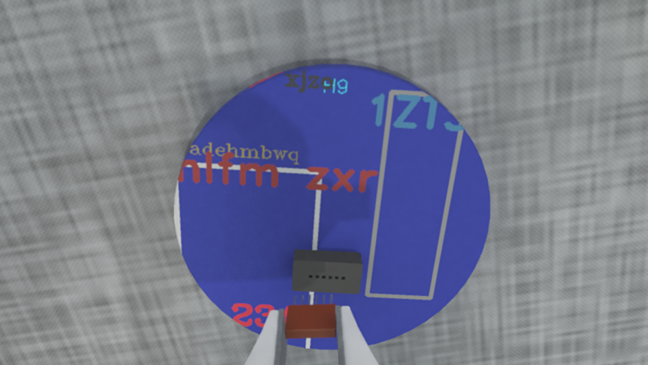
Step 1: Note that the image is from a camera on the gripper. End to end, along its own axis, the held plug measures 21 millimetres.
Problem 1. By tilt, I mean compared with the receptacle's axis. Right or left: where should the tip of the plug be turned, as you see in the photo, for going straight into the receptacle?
left
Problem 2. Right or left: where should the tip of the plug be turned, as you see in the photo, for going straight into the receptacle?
left
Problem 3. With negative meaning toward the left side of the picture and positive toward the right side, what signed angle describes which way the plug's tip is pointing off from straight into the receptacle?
+2°
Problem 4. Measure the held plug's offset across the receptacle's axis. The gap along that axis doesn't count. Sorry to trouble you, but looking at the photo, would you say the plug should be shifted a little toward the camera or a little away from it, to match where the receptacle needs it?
away
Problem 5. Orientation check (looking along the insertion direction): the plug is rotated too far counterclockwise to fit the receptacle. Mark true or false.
True
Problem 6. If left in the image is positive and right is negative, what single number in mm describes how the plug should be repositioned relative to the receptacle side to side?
-5.1 mm
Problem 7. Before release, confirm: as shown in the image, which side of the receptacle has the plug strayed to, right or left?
Left
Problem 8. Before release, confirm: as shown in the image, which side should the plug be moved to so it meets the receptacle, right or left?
Right
